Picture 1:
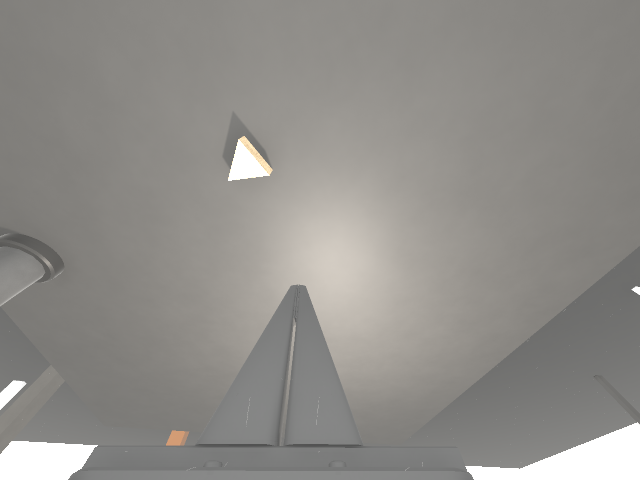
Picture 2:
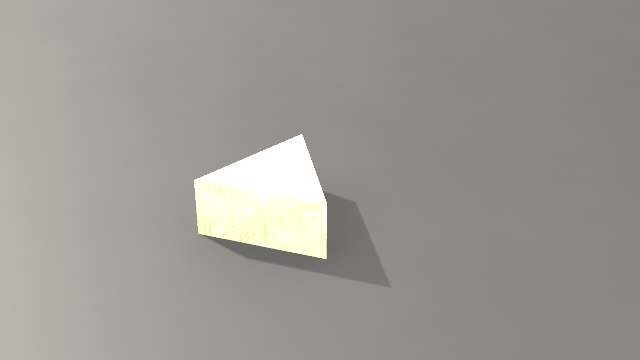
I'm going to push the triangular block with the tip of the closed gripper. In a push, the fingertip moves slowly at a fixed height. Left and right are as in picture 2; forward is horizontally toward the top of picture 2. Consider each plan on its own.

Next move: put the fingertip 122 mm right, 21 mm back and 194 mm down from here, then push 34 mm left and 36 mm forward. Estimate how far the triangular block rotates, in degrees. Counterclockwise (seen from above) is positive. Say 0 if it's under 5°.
0

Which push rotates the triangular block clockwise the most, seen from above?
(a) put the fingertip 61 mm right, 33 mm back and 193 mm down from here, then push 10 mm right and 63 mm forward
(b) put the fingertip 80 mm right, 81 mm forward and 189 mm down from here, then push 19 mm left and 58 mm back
(a)

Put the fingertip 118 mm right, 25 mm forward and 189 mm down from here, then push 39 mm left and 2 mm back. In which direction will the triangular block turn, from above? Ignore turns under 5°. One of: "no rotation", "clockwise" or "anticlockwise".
clockwise

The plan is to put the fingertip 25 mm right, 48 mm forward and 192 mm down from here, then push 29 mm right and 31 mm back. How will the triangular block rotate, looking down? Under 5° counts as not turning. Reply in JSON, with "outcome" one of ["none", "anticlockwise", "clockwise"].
{"outcome": "anticlockwise"}

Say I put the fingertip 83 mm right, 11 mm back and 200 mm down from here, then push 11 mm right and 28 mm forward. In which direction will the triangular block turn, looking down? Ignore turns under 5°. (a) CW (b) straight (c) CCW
c

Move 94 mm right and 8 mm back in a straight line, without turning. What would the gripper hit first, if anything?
Nothing
